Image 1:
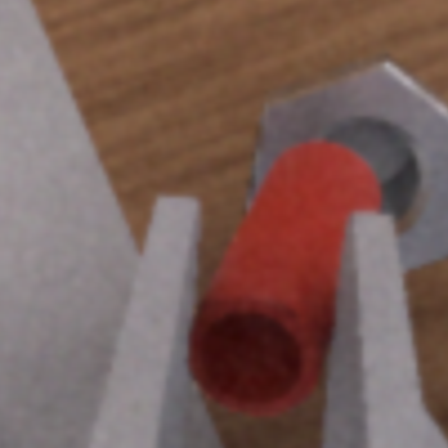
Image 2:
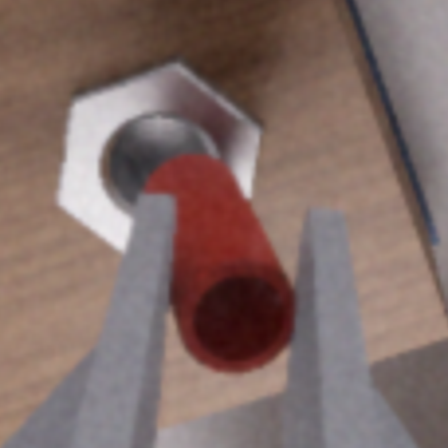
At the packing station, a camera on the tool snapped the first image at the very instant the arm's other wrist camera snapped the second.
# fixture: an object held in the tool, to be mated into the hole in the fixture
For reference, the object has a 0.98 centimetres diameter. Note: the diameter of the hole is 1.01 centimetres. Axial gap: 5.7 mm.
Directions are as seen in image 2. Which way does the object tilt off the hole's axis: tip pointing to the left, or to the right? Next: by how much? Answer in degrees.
left, 10 degrees
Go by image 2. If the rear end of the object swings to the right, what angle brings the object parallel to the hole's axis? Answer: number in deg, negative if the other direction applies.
-10
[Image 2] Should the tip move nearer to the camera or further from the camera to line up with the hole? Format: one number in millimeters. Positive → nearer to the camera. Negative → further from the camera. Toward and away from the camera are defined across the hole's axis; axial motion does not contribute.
0
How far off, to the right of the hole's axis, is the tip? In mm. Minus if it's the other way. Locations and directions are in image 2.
4
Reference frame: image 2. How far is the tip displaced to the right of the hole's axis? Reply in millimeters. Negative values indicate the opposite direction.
4
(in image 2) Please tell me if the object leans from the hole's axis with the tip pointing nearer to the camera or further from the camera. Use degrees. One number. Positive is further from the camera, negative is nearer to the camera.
5
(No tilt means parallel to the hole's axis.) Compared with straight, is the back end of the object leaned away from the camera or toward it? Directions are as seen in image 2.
Toward the camera
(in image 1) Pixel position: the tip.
(322, 195)
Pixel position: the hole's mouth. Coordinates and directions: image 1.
(362, 182)
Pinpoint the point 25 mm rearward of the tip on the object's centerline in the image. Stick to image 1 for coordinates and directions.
(255, 346)
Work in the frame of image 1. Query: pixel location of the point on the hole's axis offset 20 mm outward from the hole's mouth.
(370, 280)
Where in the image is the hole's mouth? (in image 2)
(159, 169)
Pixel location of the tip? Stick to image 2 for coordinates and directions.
(192, 203)
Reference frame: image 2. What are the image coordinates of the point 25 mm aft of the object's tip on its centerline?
(236, 310)
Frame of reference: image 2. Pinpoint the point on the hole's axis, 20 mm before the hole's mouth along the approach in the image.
(142, 258)
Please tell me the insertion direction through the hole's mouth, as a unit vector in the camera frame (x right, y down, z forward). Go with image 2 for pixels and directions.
[0.00, -0.32, 0.95]
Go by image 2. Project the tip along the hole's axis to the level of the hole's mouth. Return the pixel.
(195, 180)
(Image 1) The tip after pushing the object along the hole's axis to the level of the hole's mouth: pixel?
(322, 170)
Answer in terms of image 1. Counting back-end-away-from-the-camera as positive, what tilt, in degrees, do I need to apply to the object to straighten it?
-3 degrees
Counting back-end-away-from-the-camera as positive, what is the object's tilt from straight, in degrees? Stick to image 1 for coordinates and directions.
3 degrees
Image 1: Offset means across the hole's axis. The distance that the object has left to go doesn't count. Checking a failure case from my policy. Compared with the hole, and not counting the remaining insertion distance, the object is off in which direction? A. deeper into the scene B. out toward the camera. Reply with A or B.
B
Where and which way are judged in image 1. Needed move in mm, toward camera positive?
-1 mm
